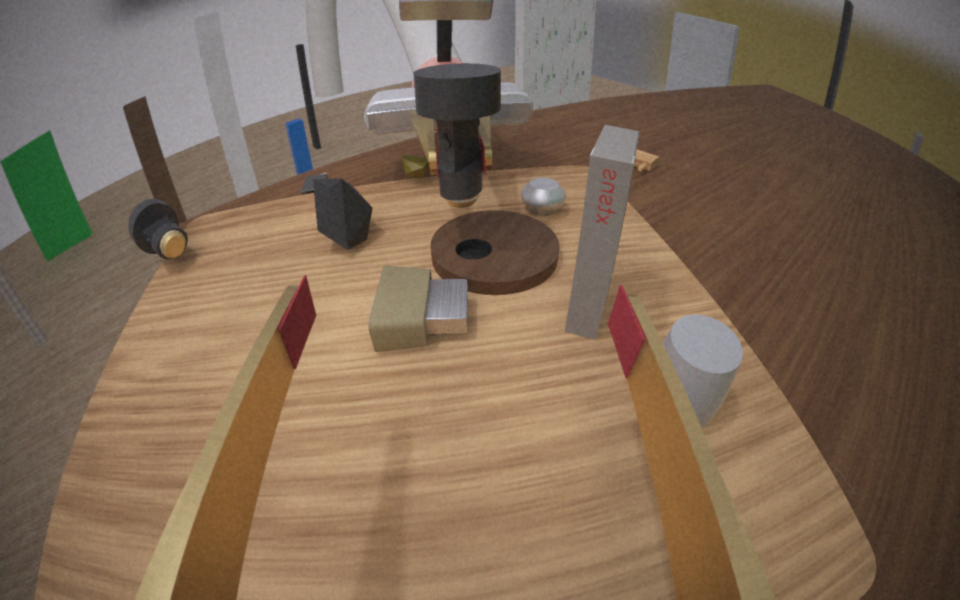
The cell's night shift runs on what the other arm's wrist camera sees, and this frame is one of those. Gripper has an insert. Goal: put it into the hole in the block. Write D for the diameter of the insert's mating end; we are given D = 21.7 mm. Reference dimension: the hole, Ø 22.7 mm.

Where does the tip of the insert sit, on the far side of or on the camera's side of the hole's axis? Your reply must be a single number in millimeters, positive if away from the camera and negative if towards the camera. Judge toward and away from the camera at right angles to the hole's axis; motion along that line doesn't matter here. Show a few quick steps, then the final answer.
Leading end at [461, 201], hole at [473, 248]
Gap along the axis ≈ 29.7 mm
Pushed straight in, it lands at [463, 242]
Its miss has a component of 6.9 px away from the camera
Scale that way ≈ 0.87 px/mm
Offset = 6.9 / 0.87 = 7.9 mm
Final answer: 7.9
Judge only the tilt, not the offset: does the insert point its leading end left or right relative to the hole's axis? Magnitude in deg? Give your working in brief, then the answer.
Leading end at [461, 201]
50 mm back along its center line: [458, 122]
If it were straight, that would be at [458, 122]
The difference has a component of 0.4 px right
At about 1.83 px/mm, that's 0.4 / 1.83 = 0.2 mm
Its tail end leans asin(0.2 / 50) = 0° that way
Final answer: 0°
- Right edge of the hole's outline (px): [491, 247]
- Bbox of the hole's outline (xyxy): [455, 238, 491, 259]
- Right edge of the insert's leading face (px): [475, 200]
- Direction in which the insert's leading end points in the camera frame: [0.01, 0.75, 0.67]
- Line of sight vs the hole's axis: 56°
